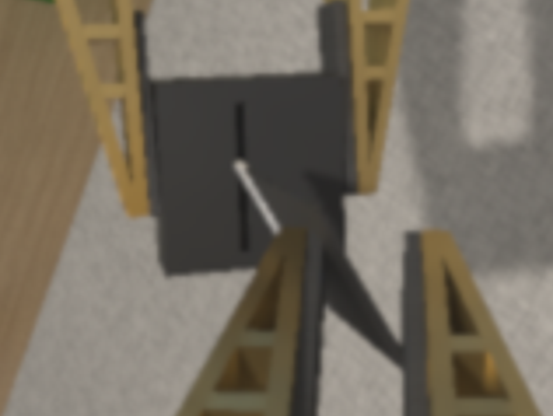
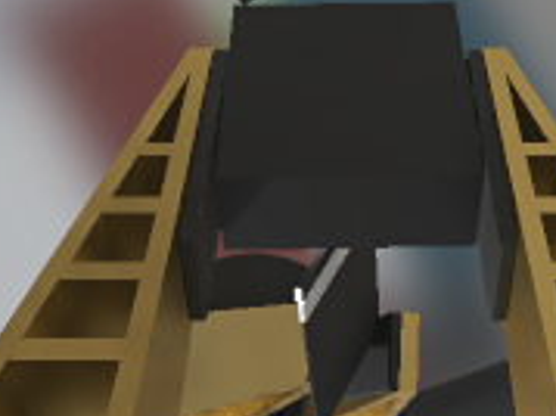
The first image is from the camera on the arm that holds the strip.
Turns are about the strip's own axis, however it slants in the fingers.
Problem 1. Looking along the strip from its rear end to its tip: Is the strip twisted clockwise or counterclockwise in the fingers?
Counterclockwise
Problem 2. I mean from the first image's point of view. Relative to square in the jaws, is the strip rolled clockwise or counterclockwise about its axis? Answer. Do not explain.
Counterclockwise
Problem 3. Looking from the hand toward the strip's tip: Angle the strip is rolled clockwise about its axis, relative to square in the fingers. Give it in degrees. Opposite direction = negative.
-31
